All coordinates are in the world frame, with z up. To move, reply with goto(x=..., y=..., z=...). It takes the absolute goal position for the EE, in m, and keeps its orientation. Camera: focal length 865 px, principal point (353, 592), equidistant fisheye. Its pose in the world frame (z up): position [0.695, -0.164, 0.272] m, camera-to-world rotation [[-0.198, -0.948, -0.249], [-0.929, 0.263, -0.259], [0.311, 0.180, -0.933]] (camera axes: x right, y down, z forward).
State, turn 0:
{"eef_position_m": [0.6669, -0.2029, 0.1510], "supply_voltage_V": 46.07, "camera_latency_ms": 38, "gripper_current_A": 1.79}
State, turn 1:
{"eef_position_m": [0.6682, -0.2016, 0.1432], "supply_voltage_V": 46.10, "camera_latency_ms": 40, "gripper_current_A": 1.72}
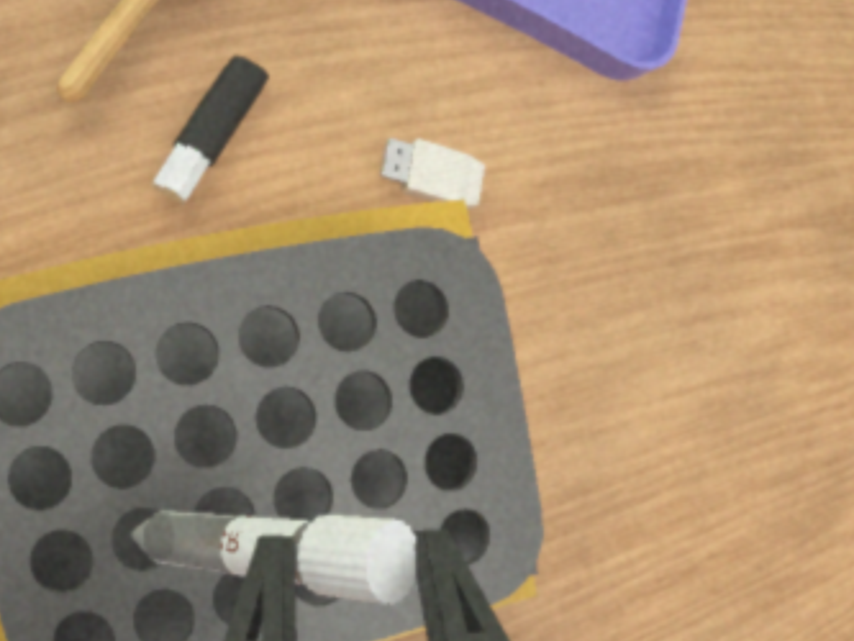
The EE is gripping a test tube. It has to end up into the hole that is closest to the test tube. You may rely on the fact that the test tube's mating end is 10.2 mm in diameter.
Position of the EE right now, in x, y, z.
[0.6682, -0.2016, 0.1432]
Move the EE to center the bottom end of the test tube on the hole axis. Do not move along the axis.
goto(x=0.6650, y=-0.2031, z=0.1432)
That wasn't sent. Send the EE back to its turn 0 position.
goto(x=0.6669, y=-0.2029, z=0.1510)
